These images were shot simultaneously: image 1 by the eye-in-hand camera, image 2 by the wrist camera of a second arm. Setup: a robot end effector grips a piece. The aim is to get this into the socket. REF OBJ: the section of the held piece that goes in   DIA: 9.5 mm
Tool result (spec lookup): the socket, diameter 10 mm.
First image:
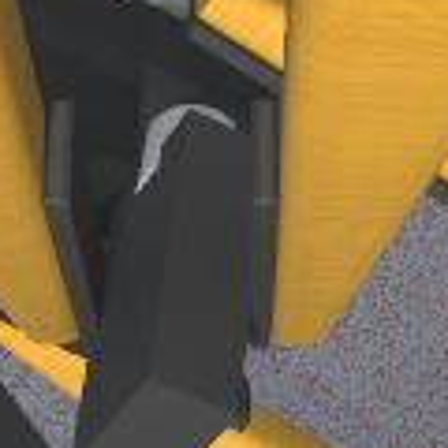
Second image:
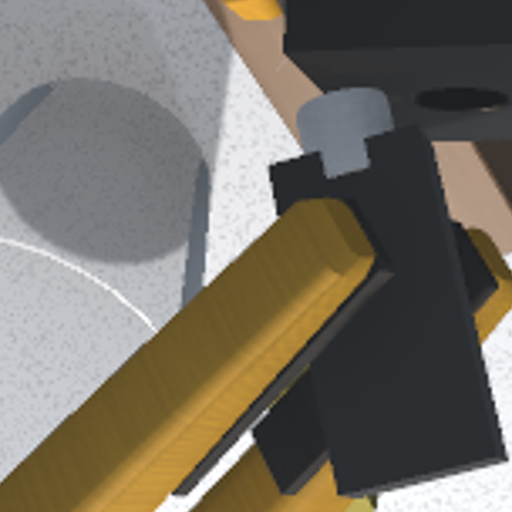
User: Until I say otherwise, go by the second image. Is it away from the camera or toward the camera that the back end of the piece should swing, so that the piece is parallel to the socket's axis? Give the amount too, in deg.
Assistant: away, 6°
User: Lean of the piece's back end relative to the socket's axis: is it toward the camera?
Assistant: yes
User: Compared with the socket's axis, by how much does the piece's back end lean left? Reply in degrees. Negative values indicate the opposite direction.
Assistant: -13
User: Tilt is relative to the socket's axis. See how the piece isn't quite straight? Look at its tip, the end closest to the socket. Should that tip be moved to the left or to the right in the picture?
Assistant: Right
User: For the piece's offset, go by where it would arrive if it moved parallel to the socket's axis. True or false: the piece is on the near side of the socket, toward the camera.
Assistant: True
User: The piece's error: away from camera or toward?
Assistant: Toward the camera.
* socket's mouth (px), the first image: (100, 199)
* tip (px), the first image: (194, 138)
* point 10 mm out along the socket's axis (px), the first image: (93, 251)
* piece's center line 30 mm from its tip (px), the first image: (161, 368)
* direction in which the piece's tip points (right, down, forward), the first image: [0.09, -0.85, 0.51]
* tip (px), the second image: (340, 105)
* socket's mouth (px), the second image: (461, 100)
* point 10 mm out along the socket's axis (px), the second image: (461, 195)
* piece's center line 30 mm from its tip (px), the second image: (405, 393)
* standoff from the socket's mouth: 1 mm
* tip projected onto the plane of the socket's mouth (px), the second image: (341, 93)
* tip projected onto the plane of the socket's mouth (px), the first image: (195, 132)
